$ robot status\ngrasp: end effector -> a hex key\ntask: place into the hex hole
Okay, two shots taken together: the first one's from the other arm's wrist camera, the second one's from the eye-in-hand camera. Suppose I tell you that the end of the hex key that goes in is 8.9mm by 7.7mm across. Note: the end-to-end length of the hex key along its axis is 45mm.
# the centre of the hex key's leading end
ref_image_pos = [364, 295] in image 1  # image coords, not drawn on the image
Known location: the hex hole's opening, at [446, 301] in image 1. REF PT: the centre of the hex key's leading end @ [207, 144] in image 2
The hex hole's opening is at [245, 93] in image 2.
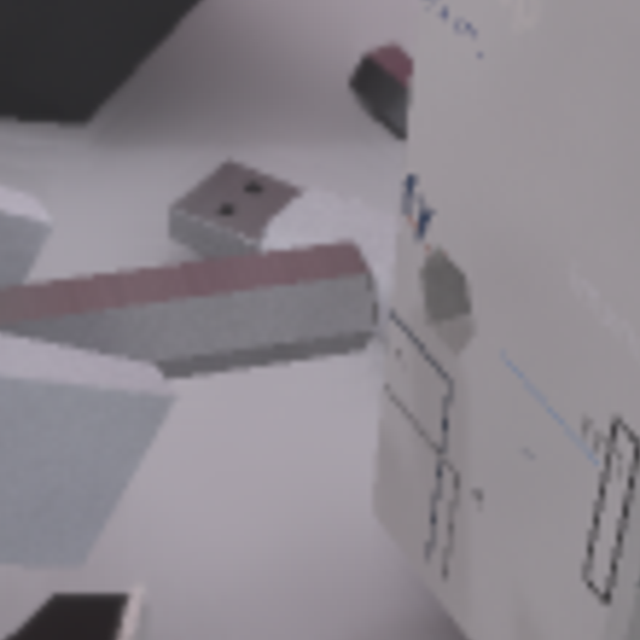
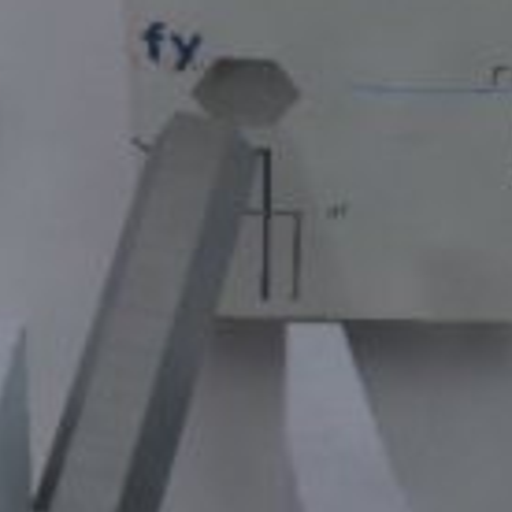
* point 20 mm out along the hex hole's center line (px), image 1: [222, 364]
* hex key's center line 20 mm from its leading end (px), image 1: [120, 329]
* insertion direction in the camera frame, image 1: [0.88, -0.30, 0.36]
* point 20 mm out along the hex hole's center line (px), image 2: [238, 284]
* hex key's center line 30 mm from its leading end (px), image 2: [114, 448]
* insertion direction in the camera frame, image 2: [0.03, -0.84, 0.54]
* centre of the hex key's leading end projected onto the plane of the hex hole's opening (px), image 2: [210, 89]
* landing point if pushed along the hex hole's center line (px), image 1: [429, 277]
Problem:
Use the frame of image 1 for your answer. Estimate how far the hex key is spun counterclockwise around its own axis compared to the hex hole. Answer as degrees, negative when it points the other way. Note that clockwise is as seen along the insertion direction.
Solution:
0.0
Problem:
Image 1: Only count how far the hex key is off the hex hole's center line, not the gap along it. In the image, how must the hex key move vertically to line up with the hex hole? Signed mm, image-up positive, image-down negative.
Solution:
-2.2 mm
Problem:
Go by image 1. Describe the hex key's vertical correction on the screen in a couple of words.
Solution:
Move it down
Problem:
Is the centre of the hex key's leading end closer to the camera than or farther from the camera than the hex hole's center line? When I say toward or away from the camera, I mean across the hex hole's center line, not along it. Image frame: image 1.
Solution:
farther
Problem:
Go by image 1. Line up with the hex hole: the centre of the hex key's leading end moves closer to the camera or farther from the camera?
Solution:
closer
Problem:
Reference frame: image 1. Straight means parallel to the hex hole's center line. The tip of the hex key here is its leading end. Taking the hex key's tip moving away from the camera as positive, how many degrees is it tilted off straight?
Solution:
-8.5°
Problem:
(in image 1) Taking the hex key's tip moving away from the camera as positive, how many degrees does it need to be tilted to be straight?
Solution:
8.5°
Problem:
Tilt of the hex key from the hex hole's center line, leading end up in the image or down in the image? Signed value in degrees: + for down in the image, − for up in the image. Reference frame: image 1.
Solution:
+7.0
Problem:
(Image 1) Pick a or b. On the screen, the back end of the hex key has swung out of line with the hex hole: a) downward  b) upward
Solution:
b
